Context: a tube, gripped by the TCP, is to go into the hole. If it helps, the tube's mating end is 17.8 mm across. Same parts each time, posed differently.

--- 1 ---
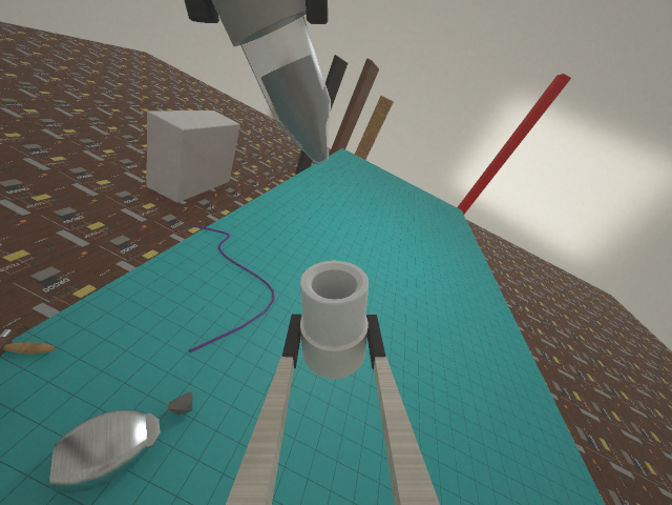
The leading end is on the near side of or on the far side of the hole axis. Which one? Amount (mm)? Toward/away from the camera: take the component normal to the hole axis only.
Far side, 11.0 mm

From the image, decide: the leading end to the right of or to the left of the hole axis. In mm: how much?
Left, 4.1 mm

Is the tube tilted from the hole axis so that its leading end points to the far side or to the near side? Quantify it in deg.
Far side, 7°

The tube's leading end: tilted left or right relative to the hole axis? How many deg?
Right, 20°

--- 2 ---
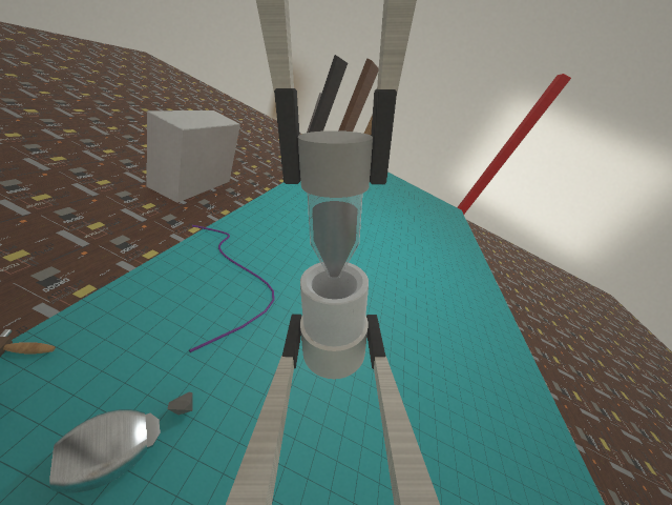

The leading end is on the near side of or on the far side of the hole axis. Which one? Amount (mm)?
0.0 mm

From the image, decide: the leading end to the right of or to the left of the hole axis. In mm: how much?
0.0 mm

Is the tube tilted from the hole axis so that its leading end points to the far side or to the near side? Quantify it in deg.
0°

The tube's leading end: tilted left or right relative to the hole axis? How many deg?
0°

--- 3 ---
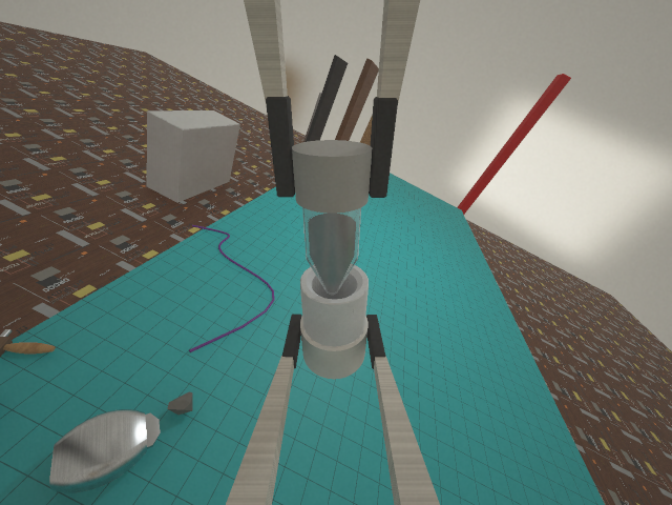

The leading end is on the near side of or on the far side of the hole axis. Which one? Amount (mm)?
Near side, 6.9 mm

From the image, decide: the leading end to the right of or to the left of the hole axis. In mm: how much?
Left, 0.9 mm

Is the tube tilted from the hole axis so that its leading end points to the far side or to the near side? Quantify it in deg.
0°

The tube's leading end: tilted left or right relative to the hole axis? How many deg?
0°

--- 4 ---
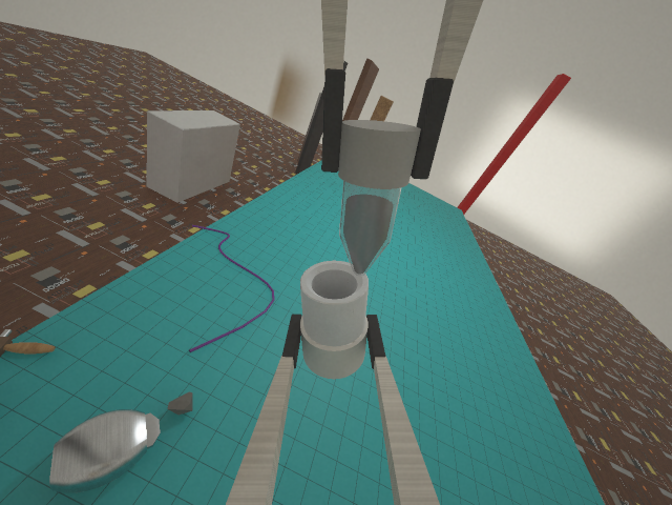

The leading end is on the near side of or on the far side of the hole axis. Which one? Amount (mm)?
Near side, 1.5 mm

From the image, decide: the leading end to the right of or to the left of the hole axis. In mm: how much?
Right, 9.5 mm

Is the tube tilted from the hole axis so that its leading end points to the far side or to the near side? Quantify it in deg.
0°

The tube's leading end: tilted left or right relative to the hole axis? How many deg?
Left, 3°

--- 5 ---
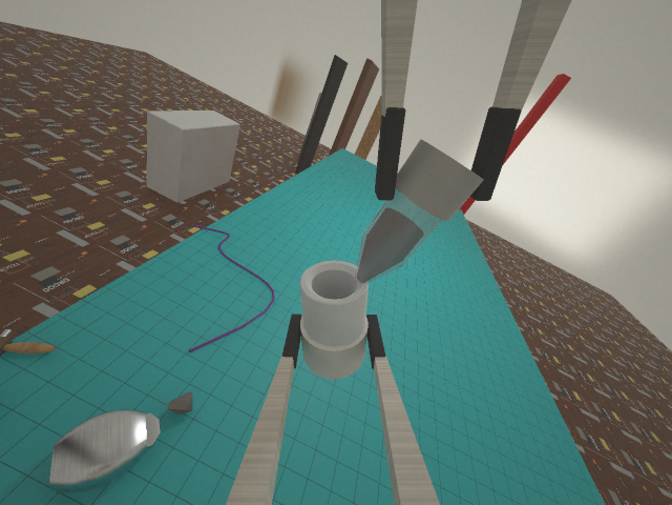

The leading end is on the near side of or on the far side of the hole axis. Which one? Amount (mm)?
Near side, 3.2 mm

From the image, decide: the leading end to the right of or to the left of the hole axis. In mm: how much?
Right, 9.8 mm

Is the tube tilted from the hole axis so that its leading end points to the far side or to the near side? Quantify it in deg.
Near side, 3°

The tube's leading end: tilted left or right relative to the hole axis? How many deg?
Left, 28°

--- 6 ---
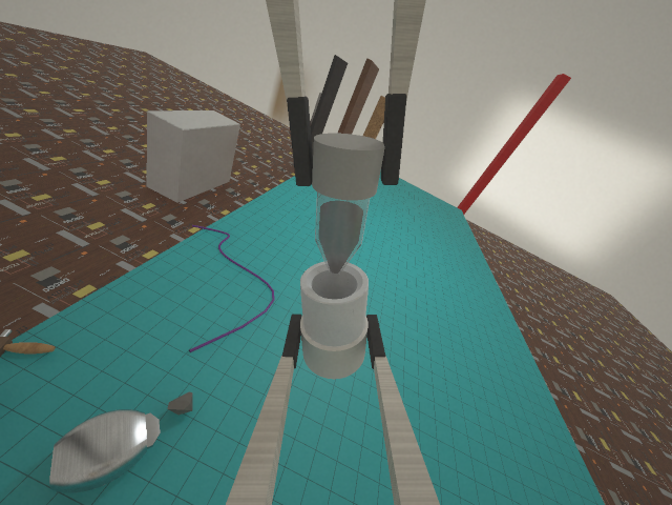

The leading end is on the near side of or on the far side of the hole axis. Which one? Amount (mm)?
Far side, 4.3 mm

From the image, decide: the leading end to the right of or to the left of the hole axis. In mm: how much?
Right, 0.1 mm

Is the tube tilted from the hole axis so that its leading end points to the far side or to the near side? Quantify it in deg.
Far side, 2°

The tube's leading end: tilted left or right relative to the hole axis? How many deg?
Left, 5°
